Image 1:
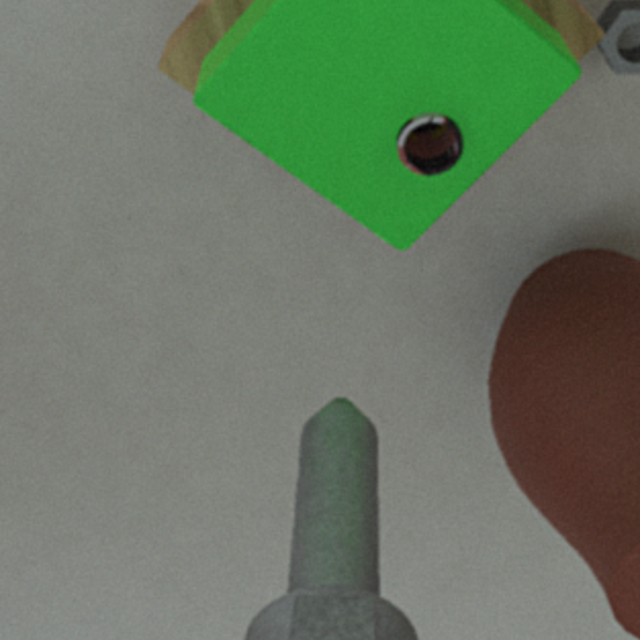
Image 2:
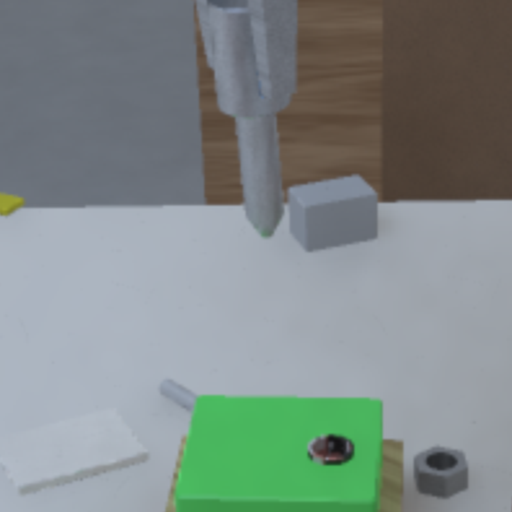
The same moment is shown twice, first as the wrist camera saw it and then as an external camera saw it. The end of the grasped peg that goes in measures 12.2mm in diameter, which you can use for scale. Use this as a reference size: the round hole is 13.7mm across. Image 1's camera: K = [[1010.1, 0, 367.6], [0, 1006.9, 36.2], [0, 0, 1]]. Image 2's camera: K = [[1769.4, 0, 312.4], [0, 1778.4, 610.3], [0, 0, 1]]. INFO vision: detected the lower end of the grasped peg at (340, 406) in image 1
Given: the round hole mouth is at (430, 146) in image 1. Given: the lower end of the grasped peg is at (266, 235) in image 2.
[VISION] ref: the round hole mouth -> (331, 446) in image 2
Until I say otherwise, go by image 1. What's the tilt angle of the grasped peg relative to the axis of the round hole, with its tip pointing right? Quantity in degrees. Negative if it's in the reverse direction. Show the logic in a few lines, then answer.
Tip at (340, 406)
30 mm back along its center line: (334, 558)
If it were straight, that would be at (346, 561)
The difference has a component of 11.0 px left
At about 7.33 px/mm, that's 11.0 / 7.33 = 1.5 mm
Its tail end leans asin(1.5 / 30) = 3° that way, so its tip points right
=> 3
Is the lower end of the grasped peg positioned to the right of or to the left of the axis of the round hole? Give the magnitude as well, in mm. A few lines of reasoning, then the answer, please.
Tip at (340, 406), round hole at (430, 146)
Gap along the axis ≈ 88.5 mm
Pushed straight in, it lands at (330, 151)
Its miss has a component of 99.6 px left
Scale that way ≈ 4.07 px/mm
Offset = 99.6 / 4.07 = 24.5 mm
=> Left, 24.5 mm
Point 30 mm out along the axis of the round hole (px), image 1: (445, 211)
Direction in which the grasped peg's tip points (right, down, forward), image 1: [0.00, -0.35, 0.94]
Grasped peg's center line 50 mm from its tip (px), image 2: (252, 81)
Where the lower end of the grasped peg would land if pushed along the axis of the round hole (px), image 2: (275, 471)
